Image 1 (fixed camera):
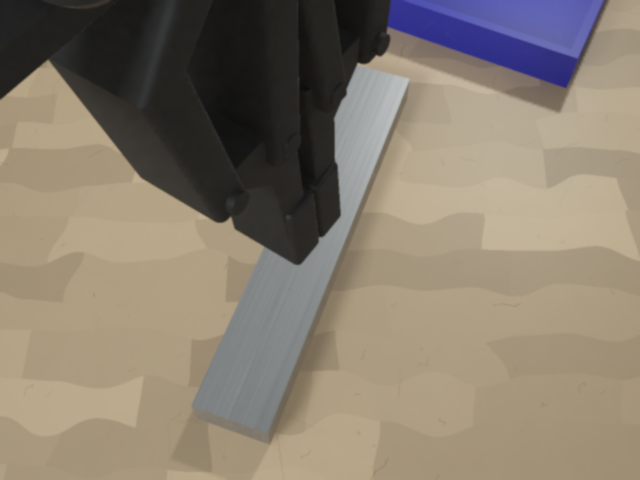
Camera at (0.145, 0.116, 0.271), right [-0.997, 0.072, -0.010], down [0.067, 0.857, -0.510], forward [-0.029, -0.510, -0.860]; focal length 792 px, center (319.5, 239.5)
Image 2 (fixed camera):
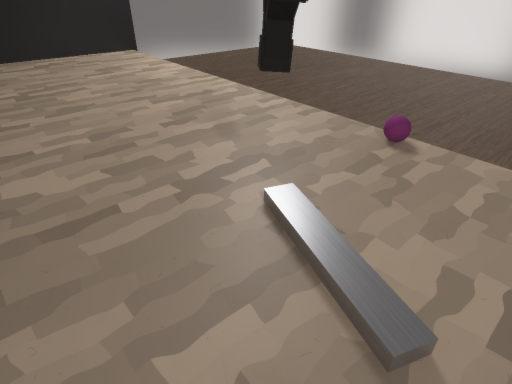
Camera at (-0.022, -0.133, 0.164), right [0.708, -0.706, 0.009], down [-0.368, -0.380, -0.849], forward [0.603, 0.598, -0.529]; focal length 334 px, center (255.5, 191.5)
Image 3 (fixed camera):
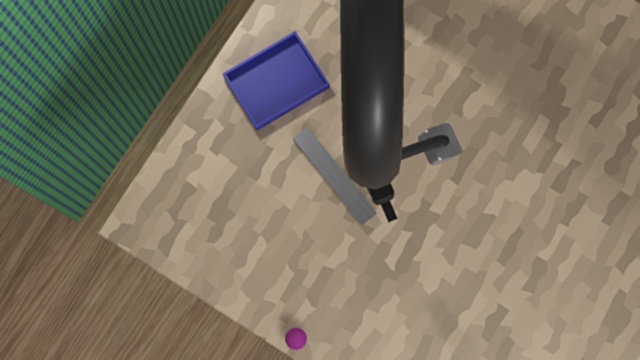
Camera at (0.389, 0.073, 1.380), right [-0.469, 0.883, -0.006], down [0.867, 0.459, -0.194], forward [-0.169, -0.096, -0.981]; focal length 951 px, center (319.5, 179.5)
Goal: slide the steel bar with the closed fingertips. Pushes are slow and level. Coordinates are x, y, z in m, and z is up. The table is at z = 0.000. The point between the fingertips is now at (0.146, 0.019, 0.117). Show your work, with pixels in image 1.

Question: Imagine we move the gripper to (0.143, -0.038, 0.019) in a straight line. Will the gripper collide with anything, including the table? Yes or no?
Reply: Path of the gripper's tip: (287, 221) to (301, 230)
Height above the table: 0.117 m to 0.019 m
Nothing is in the way.
Answer: No
